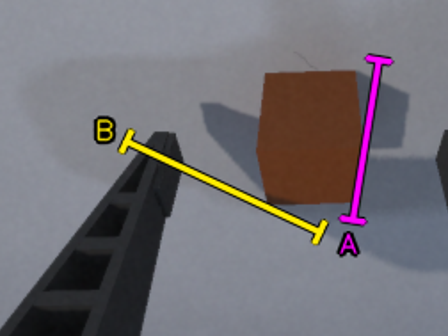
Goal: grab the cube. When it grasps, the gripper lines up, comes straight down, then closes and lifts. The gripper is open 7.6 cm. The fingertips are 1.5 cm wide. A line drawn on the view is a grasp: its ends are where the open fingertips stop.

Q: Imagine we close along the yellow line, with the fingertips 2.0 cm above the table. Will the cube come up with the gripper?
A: No.
